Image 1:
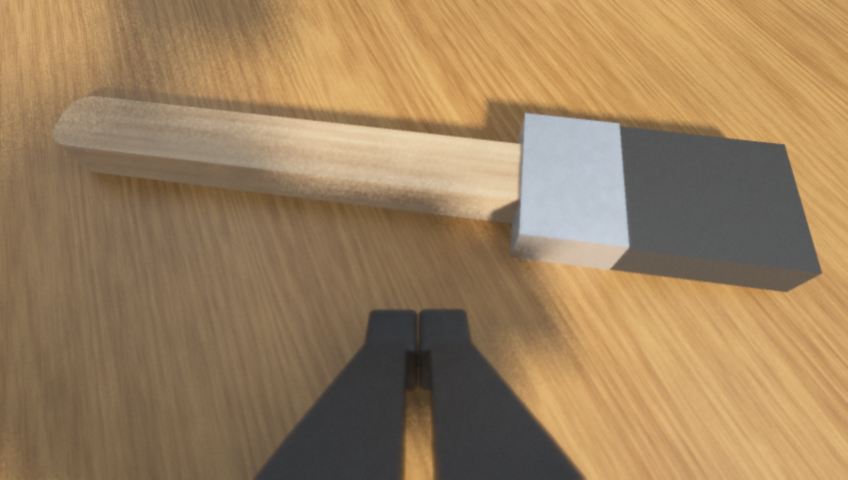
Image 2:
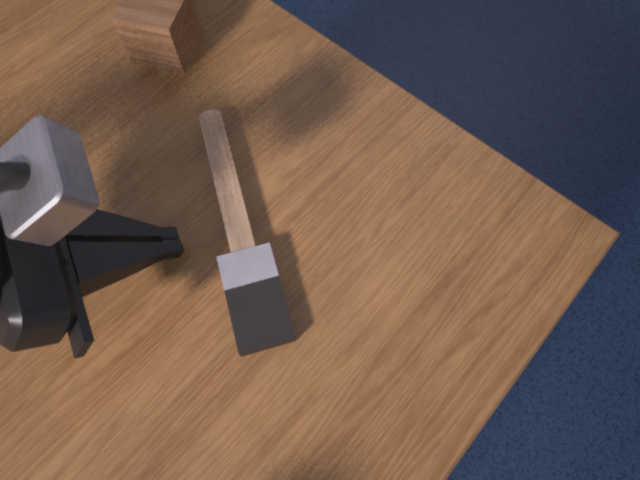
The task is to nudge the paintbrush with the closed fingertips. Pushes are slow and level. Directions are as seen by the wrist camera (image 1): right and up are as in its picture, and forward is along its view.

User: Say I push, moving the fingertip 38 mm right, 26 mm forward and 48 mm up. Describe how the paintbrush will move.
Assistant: It slides, and turns counterclockwise by about 20° (seen from above).

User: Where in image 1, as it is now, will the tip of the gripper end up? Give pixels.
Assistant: (553, 141)
